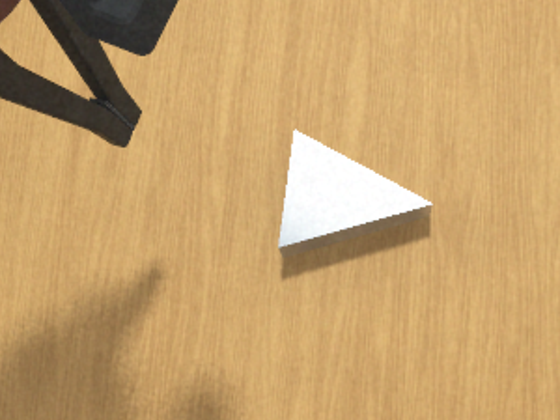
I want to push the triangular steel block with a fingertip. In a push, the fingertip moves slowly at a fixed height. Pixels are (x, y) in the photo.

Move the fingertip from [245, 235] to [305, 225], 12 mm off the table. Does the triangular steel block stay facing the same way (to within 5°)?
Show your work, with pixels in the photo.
In the photo, it goes mostly right.
The center of mass is at [336, 199].
The push's line passes below the center of mass.
Pushing right, below the center of mass, turns it counterclockwise.
Answer: No.
